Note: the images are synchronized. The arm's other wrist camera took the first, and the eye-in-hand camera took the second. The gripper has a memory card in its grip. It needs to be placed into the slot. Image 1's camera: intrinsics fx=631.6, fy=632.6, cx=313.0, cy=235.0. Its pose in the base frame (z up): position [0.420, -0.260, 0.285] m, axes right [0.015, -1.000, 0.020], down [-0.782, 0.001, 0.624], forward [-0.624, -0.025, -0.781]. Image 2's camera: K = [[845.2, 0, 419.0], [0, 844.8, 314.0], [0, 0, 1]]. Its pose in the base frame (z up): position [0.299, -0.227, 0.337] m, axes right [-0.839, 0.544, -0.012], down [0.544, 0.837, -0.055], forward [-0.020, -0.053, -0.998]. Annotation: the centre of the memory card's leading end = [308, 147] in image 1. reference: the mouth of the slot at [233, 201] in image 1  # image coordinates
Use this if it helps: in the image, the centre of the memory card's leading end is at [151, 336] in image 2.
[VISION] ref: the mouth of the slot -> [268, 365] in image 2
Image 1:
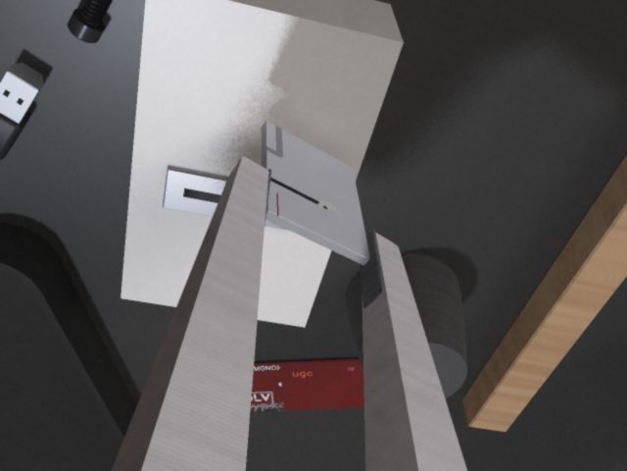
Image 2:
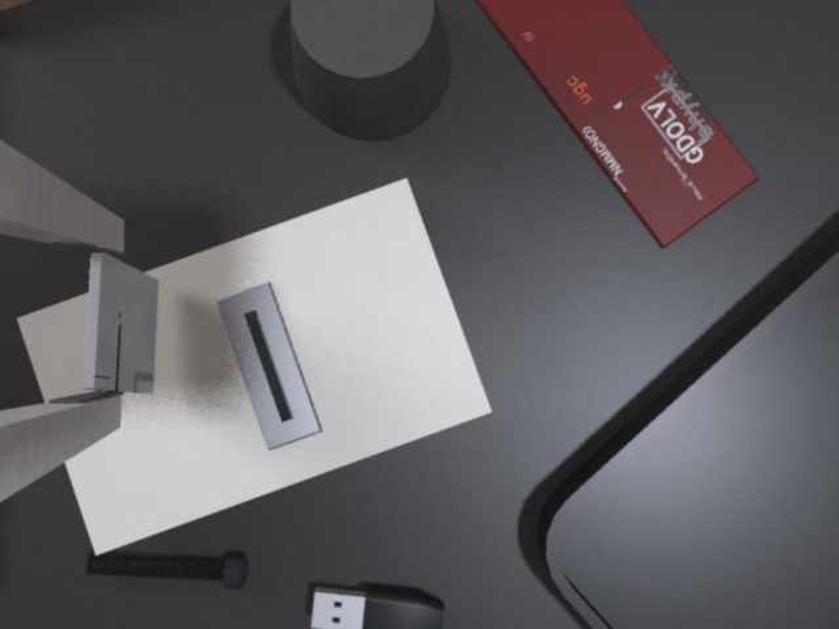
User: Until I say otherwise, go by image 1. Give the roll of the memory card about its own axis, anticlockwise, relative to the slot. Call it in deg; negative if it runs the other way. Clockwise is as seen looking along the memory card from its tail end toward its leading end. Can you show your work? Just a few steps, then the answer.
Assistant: Across its leading end, its midline runs from [263, 123] to [349, 170]
Matched to the slot, that would run from [256, 138] to [358, 156]
So it's rolled about 20° clockwise
Answer: -20

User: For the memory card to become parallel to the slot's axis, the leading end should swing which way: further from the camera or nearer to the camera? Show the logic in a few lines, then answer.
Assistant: Leading end at [308, 147]
30 mm back along its center line: [317, 232]
If it were straight, that would be at [310, 227]
The difference has a component of 4.6 px further from the camera
At about 4.09 px/mm, that's 4.6 / 4.09 = 1.1 mm
Its tail end leans asin(1.1 / 30) = 2° that way, so its leading end points nearer to the camera
Answer: further

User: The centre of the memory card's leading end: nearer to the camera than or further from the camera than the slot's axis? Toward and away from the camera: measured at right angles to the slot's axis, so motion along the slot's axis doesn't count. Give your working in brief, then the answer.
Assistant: Leading end at [308, 147], slot at [233, 201]
Gap along the axis ≈ 2.6 mm
Pushed straight in, it lands at [308, 142]
Its miss has a component of 64.8 px nearer to the camera
Scale that way ≈ 3.5 px/mm
Offset = 64.8 / 3.5 = 18.5 mm
Answer: nearer
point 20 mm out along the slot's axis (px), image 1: [226, 253]
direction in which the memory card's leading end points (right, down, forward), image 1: [-0.07, -0.65, 0.75]
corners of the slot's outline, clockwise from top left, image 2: [243, 313], [255, 309], [293, 418], [281, 422]
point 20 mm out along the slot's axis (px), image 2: [248, 366]
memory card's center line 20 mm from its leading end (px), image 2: [117, 326]
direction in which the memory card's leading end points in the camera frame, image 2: [0.00, 0.12, 0.99]
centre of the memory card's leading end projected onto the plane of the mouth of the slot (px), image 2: [155, 336]

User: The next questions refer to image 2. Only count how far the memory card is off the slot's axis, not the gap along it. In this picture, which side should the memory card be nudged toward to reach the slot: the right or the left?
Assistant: It should be nudged toward the right.

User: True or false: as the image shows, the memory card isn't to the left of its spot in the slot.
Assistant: False
